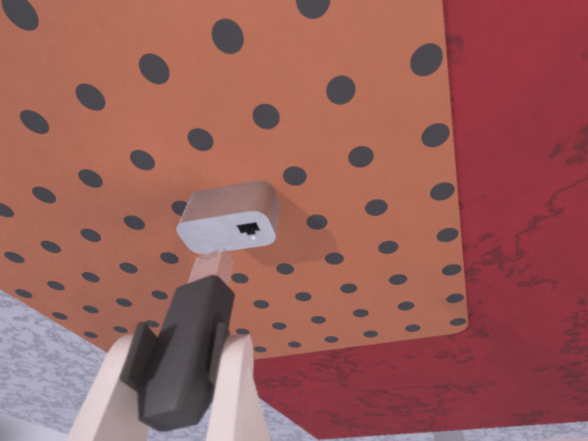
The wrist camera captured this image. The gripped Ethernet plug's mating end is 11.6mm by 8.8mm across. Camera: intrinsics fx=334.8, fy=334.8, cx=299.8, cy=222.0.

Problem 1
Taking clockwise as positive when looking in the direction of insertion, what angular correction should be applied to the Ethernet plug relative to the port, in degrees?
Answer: 11.9°
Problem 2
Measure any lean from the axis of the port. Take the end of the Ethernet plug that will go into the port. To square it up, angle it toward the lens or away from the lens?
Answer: Toward the lens
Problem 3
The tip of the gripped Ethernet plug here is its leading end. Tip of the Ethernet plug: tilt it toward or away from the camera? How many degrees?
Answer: Toward, 6.4°
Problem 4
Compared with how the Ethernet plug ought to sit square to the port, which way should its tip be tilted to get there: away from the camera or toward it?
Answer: Toward it
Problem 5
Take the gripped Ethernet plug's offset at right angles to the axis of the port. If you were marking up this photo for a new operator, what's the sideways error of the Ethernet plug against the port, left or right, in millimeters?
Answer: Left, 11 mm
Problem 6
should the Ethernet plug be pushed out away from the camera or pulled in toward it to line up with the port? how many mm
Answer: pushed out away from the camera, 40 mm
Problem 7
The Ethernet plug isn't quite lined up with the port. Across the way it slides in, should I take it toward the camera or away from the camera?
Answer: away
